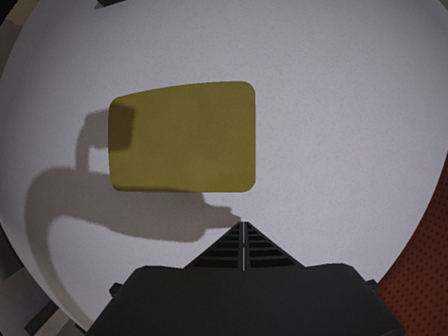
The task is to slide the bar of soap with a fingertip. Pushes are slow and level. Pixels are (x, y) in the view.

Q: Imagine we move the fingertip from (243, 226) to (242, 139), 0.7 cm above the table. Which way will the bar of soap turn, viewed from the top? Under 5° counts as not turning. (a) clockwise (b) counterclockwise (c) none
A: b
